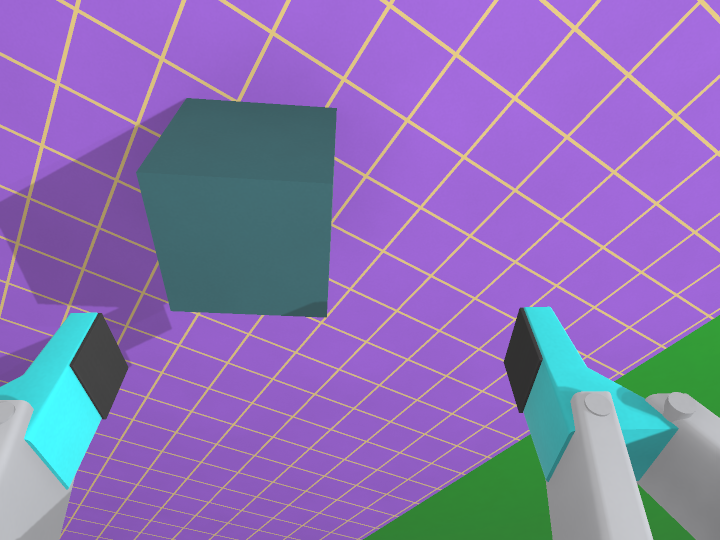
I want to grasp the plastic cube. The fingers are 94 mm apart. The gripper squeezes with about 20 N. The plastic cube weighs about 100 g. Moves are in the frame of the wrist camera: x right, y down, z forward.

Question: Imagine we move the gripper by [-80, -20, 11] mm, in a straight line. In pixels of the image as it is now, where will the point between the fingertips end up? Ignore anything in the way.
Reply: [12, 257]

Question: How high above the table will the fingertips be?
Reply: 56 mm

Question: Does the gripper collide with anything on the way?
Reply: No.

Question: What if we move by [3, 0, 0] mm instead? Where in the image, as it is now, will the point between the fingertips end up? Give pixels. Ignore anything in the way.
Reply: [326, 338]

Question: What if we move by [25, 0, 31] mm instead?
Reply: [406, 324]

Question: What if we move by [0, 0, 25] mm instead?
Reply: [322, 326]

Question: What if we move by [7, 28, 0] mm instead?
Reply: [344, 454]

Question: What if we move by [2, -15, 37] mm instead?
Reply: [331, 273]

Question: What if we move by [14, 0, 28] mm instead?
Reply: [369, 325]

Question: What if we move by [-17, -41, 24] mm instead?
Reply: [261, 185]
